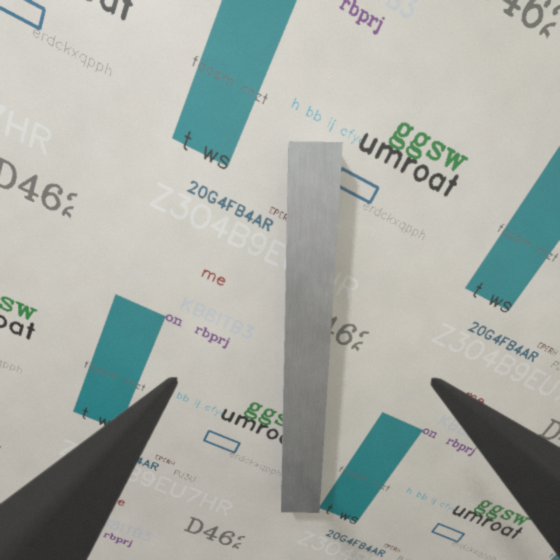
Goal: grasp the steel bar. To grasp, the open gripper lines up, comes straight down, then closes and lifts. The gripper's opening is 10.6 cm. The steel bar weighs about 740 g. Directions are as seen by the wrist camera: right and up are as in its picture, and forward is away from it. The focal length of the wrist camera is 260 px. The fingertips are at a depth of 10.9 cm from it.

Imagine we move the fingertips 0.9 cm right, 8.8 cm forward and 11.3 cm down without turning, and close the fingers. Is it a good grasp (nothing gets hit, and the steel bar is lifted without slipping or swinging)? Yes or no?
No

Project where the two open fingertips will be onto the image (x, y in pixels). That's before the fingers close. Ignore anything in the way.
(235, 484) and (374, 484)

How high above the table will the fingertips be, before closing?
0.7 cm
